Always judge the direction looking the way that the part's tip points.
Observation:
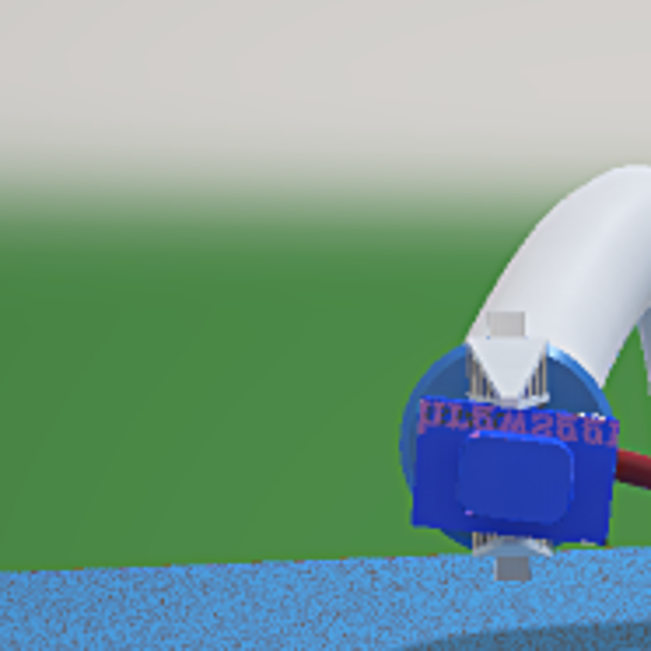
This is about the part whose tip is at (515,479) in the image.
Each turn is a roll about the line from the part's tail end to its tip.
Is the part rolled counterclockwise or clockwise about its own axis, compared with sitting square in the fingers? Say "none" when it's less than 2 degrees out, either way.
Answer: Counterclockwise

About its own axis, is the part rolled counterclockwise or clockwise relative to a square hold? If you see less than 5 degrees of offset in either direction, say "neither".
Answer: Counterclockwise
